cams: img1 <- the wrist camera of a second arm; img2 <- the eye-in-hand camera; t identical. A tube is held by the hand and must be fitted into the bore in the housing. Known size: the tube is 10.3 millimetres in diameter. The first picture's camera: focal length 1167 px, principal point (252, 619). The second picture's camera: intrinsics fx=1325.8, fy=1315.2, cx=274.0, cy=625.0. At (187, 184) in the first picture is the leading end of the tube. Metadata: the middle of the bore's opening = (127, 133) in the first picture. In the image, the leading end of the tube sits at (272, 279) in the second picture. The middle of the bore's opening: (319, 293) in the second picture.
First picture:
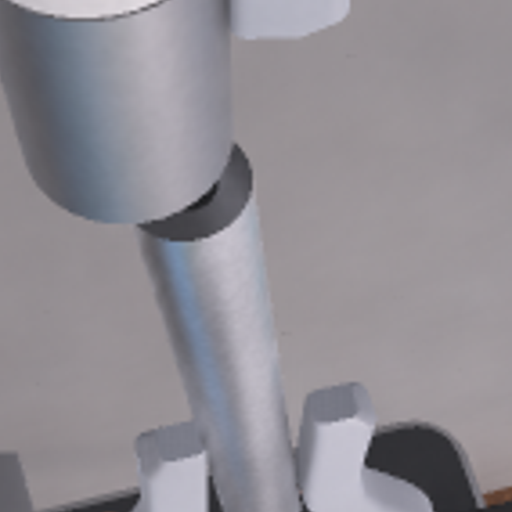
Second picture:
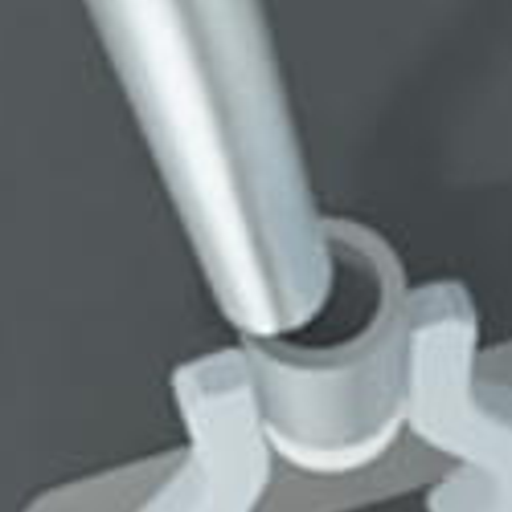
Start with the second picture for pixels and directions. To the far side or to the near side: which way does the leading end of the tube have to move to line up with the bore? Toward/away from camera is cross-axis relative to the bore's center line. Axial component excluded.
Far side

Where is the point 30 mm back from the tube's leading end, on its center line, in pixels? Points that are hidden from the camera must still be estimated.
(194, 53)

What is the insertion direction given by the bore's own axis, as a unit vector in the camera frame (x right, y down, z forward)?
[0.09, 0.26, 0.96]

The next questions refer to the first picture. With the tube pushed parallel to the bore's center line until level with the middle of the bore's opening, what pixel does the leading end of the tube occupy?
(182, 135)

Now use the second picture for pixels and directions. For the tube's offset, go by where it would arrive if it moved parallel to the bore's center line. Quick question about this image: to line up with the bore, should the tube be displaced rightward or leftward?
It should be displaced rightward.

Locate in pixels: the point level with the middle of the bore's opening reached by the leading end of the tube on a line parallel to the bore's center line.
(278, 309)

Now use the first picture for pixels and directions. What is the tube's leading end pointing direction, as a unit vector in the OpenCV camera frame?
[-0.09, -0.28, -0.96]

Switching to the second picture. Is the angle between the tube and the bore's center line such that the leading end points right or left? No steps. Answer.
Right

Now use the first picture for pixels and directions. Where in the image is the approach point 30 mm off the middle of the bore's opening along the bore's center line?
(162, 344)

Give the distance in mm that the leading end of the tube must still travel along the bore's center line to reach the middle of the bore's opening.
5.4 mm
